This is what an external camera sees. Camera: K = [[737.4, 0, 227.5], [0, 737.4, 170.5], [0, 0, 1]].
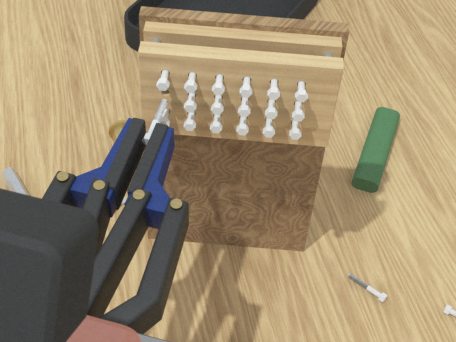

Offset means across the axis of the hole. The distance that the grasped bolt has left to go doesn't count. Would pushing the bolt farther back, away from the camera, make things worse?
Yes
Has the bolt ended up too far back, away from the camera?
Yes
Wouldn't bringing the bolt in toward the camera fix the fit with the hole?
Yes
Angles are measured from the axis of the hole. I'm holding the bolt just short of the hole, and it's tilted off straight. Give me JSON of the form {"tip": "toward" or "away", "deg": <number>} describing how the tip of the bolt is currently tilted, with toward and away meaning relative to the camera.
{"tip": "toward", "deg": 9}
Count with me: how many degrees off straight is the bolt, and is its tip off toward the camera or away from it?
9 degrees, toward the camera.
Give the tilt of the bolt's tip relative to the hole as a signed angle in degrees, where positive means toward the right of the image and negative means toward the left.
+10°
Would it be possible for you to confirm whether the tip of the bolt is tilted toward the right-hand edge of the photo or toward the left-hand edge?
It is tilted toward the right-hand edge.
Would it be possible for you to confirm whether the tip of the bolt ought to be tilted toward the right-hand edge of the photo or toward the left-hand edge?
It ought to be tilted toward the left-hand edge.
